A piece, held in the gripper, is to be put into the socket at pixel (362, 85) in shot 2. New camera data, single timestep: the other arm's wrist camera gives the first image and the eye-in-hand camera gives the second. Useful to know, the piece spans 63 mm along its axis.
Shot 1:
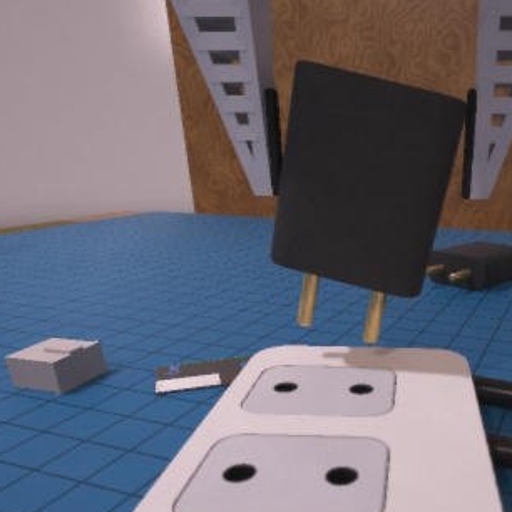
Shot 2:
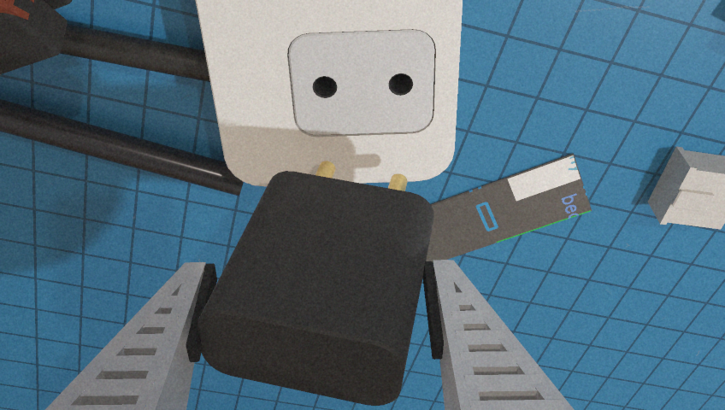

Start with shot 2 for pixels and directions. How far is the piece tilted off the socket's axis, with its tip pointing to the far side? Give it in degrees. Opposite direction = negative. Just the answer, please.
-1

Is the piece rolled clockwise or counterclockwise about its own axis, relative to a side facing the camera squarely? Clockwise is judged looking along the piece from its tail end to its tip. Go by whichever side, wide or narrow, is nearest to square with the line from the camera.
Counterclockwise

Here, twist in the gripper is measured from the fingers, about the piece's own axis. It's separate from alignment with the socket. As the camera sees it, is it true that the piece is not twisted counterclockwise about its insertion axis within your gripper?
Yes

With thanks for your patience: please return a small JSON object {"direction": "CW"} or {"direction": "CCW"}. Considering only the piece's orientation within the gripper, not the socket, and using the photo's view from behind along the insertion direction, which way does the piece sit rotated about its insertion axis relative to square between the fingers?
{"direction": "CW"}

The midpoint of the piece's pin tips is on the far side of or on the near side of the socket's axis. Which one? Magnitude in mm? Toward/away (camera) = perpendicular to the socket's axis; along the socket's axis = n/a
Far side, 21.4 mm

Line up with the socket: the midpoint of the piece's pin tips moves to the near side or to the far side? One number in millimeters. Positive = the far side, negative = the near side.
-21.4

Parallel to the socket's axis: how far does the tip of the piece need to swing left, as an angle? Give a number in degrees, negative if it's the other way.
12

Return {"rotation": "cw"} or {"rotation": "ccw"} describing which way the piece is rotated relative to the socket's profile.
{"rotation": "cw"}

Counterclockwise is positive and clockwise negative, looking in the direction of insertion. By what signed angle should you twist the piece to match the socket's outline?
+6°
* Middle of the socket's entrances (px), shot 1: [323, 388]
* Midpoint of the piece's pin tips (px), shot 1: [336, 332]
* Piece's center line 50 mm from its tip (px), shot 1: [373, 142]
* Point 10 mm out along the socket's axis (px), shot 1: [321, 350]
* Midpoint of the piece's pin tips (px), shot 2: [363, 173]
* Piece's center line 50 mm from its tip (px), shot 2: [315, 312]
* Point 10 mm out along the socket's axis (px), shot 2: [363, 105]
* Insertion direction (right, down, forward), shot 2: [-0.01, -0.61, 0.80]
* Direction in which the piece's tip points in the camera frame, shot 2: [0.20, -0.61, 0.77]
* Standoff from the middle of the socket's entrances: 7.4 mm
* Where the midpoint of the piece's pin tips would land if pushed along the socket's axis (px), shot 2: [363, 157]
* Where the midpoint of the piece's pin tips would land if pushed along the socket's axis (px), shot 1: [337, 356]
